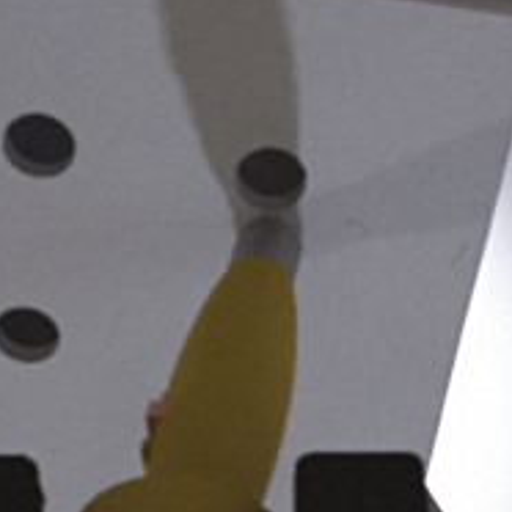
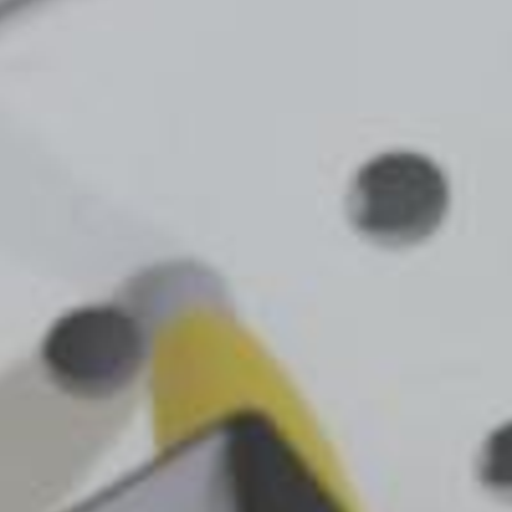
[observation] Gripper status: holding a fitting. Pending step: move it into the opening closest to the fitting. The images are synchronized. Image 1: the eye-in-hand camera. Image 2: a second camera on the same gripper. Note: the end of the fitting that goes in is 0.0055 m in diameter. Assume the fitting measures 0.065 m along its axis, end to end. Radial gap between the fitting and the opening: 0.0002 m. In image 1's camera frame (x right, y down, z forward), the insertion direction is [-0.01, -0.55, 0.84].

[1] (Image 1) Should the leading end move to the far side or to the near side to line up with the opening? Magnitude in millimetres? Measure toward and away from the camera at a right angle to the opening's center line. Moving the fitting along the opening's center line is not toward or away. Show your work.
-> Image 1: leading end at (269, 243), opening at (270, 179)
Image 2: leading end at (179, 301), opening at (93, 352)
Let g be the gap along the axis, d the offset away from image 1's camera, and s the offset to the right in image 1
s ≈ 0.3 mm
In image 1 it looks 5.2 mm out along the axis: 0.49 g + 0.87 d = 5.2
In image 2 it looks -1.8 mm out along the axis: 0.46 g - 0.32 d - 0.83 s = -1.8
Solving: g = 0.6 mm, d = 5.7 mm
Final answer: 5.7 mm to the near side

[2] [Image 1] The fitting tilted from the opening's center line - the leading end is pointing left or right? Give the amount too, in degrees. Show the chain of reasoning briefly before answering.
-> Leading end at (269, 243)
20 mm back along its center line: (229, 396)
If it were straight, that would be at (258, 390)
The difference has a component of 28.0 px left
At about 14.04 px/mm, that's 28.0 / 14.04 = 2.0 mm
Its rear end leans asin(2.0 / 20) = 6° that way, so its leading end points right
Final answer: 6 degrees right

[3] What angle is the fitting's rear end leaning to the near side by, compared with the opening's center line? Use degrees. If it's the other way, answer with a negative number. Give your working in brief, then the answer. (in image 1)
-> If it were straight, the fitting would be seen about 32° from end-on
It's seen about 35° from end-on
Its rear end leans 35 - 32 = 3° to the far side, so its leading end points to the near side
Final answer: -3
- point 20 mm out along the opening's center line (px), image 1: (259, 320)
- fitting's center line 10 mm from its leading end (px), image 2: (217, 396)
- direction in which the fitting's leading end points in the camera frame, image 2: [-0.19, -0.62, 0.76]
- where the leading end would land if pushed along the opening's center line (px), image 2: (178, 296)
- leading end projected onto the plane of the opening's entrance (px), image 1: (270, 239)

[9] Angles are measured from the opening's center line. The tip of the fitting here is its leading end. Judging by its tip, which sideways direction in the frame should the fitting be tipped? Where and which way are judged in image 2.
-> Right

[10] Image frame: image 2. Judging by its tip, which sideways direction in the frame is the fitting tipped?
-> Left

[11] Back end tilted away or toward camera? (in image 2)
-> away

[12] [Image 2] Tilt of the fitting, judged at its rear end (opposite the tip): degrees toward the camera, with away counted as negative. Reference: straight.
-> -5°

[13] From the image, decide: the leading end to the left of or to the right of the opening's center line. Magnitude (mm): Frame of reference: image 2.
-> 5.2 mm right

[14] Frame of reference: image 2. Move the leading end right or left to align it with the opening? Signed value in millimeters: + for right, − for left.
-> -5.2
